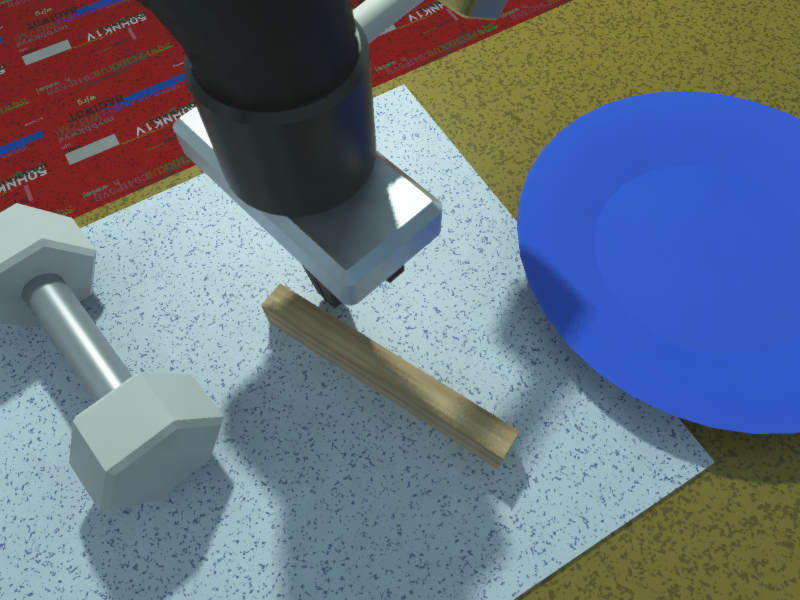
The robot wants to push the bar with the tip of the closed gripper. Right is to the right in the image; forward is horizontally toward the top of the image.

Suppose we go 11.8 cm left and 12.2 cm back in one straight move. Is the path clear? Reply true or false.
false
